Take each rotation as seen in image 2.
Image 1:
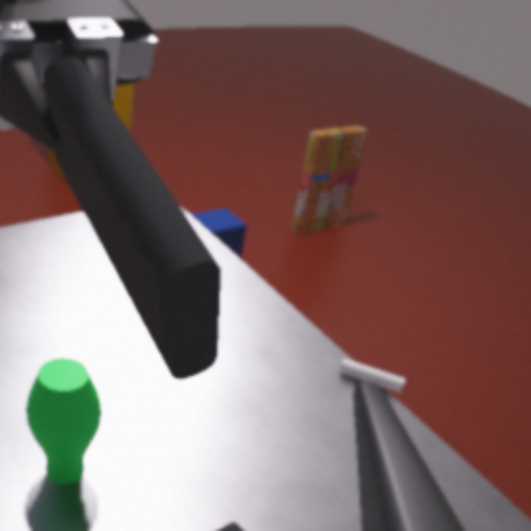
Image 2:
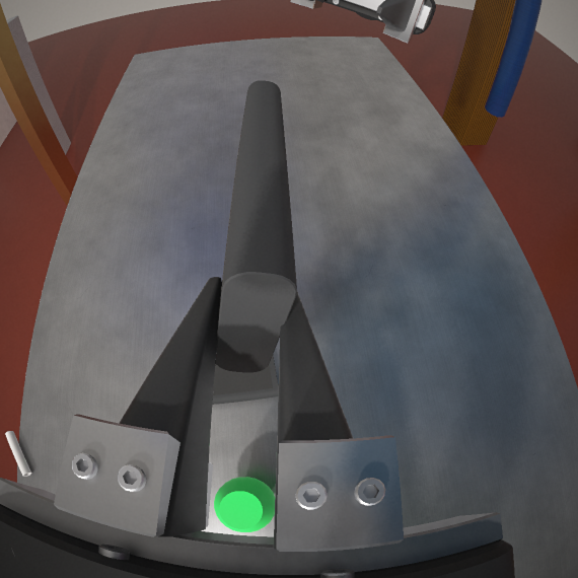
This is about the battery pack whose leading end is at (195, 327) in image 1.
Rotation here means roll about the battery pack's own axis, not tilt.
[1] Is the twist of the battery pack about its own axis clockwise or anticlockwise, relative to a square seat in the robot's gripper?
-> Clockwise
